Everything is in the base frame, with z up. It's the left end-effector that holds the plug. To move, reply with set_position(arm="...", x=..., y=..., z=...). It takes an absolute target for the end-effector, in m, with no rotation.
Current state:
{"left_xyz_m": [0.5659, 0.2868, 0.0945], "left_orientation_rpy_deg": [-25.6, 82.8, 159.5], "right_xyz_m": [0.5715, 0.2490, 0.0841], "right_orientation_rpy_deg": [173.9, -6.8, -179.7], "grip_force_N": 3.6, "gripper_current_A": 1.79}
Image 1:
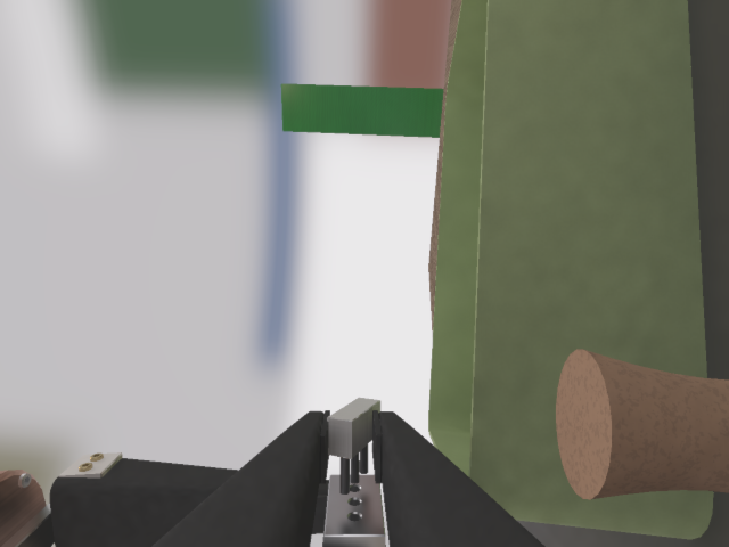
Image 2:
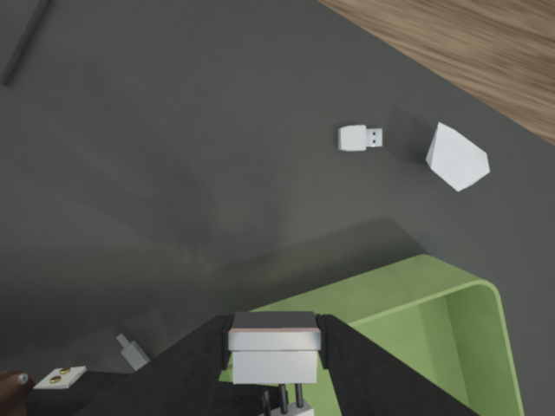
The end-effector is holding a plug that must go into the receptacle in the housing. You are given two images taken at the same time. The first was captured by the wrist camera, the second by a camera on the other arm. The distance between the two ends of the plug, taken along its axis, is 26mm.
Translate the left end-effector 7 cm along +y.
set_position(arm="left", x=0.5659, y=0.3568, z=0.0945)
